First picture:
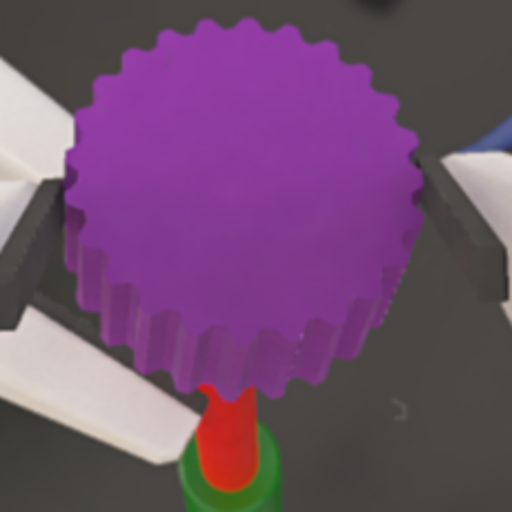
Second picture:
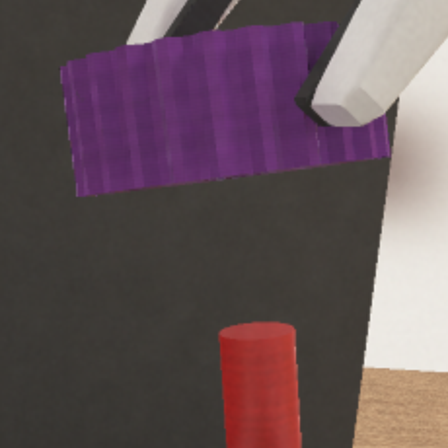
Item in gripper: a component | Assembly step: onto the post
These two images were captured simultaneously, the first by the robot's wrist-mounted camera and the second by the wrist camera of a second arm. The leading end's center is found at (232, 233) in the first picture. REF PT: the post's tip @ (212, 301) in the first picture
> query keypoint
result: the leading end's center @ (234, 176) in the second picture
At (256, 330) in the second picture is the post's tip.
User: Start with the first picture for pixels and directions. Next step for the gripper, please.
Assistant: Swing the component's rear end 7° left, pivoting on its leading end. Move the component 2.9 mm left. Then guide it straight on.

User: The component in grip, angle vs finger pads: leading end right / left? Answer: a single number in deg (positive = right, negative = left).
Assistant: -7
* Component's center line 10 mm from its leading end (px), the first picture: (242, 187)
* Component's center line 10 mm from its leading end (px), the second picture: (222, 87)
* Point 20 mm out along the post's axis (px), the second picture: (245, 152)
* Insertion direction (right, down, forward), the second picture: [0.06, 0.99, 0.16]
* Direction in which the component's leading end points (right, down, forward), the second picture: [0.13, 0.99, 0.06]
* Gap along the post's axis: 17.1 mm
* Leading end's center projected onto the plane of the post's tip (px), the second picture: (243, 326)
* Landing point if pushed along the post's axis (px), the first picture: (237, 301)
